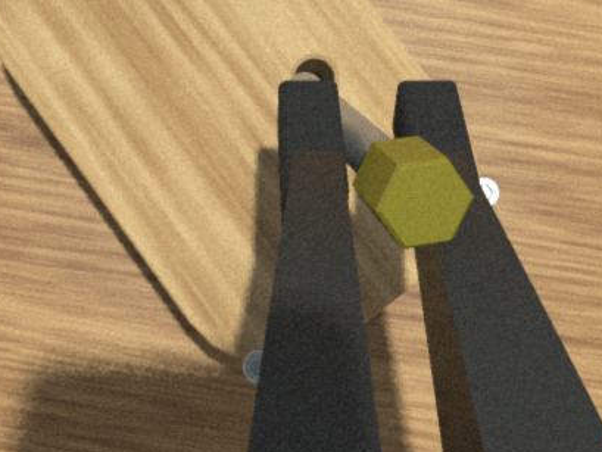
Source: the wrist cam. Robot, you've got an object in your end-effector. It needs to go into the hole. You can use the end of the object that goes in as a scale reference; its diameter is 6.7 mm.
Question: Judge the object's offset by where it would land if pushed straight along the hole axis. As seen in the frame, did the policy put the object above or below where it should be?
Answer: Below
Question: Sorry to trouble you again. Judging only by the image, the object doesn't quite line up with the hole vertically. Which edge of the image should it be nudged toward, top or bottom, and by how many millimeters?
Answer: Top, 3.5 mm
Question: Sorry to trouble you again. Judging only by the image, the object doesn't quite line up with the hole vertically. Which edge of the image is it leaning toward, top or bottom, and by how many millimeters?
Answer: Bottom, 3.5 mm
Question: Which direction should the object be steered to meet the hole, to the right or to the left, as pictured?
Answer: It should be steered to the right.
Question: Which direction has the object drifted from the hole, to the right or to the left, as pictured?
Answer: It has drifted to the left.
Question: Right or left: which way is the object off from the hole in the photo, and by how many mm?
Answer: Left, 2.8 mm
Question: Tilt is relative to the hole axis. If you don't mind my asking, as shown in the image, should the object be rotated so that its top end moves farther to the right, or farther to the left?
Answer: Its top end should move 9° farther to the left.
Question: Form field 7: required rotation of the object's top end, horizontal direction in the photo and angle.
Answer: Left, 9°
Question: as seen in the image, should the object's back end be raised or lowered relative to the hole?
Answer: it should be raised.
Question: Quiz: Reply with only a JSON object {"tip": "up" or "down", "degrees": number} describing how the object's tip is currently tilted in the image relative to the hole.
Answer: {"tip": "up", "degrees": 20}
